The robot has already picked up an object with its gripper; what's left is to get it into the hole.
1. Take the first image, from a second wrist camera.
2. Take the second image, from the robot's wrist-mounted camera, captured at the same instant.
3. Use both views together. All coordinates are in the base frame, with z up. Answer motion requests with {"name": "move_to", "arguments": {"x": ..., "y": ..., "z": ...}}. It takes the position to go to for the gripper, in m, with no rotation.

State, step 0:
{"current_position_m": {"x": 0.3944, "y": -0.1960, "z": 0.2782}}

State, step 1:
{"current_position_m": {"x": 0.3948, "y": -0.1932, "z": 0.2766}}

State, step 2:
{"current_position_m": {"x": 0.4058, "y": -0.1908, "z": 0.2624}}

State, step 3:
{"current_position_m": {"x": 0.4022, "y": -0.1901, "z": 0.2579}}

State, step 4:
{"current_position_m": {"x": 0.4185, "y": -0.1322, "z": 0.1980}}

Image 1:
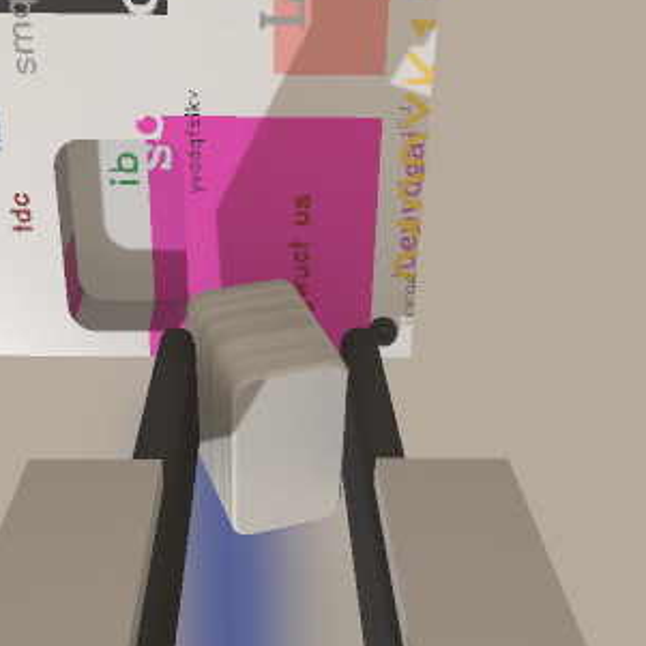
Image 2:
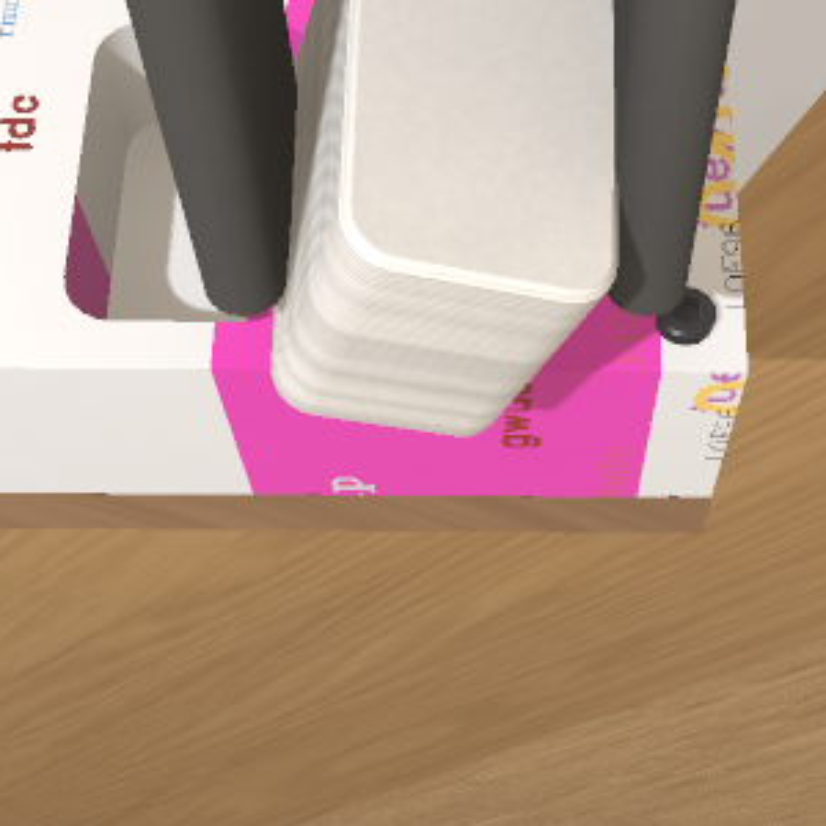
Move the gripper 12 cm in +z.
{"name": "move_to", "arguments": {"x": 0.4185, "y": -0.1322, "z": 0.3180}}
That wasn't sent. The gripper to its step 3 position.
{"name": "move_to", "arguments": {"x": 0.4022, "y": -0.1901, "z": 0.2579}}
